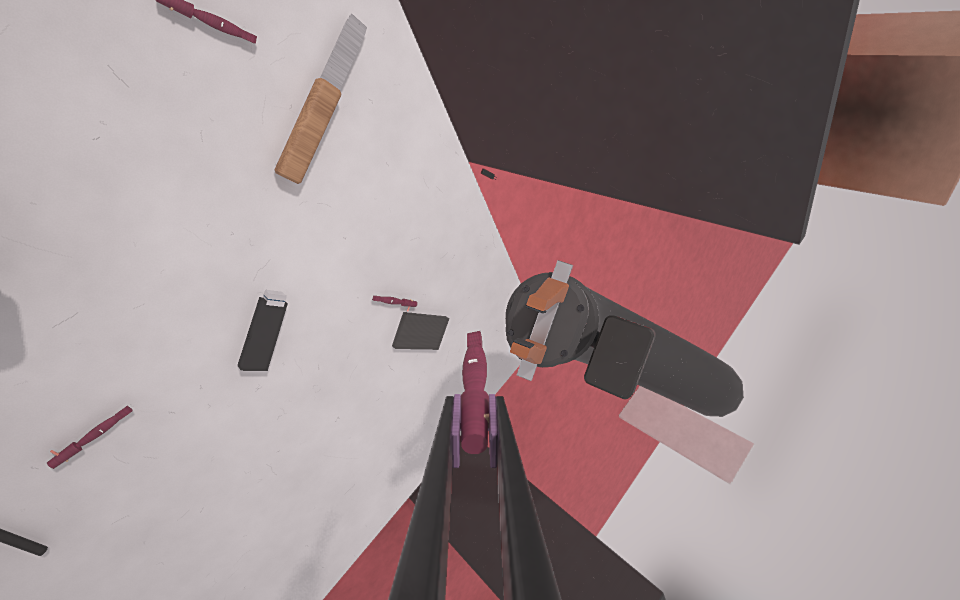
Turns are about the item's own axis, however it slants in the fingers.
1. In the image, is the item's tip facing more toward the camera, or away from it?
away

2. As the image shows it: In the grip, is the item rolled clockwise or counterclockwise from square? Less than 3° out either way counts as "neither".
counterclockwise
